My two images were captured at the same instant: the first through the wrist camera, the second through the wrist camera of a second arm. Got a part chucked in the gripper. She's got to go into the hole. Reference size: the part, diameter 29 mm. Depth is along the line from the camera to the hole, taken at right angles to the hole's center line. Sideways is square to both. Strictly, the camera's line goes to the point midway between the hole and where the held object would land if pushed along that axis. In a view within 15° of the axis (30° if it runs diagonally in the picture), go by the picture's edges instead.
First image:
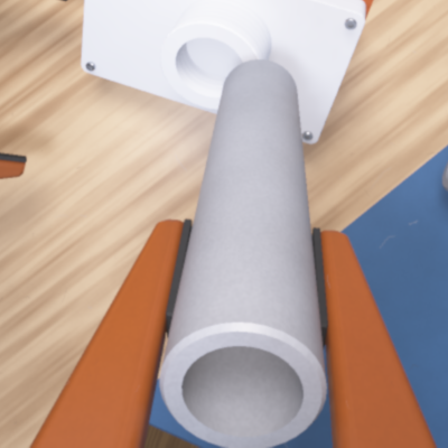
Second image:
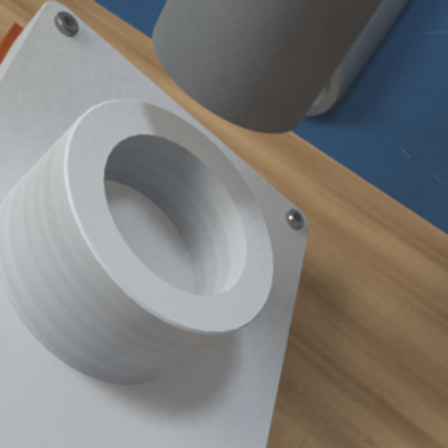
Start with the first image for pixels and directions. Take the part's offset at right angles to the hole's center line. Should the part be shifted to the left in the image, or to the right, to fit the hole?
It should be shifted to the left.
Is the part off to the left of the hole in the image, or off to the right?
It's off to the right.
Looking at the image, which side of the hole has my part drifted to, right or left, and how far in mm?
Right, 22.2 mm
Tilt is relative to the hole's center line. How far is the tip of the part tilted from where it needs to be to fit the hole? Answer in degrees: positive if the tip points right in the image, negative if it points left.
-5.1°
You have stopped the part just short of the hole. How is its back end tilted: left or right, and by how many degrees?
Right, 5.1°
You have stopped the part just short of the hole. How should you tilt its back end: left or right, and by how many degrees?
Left, 5.1°
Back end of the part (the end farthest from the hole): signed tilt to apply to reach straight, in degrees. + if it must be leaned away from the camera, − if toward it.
15.1°
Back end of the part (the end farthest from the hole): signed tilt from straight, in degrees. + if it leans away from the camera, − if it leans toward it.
-15.1°
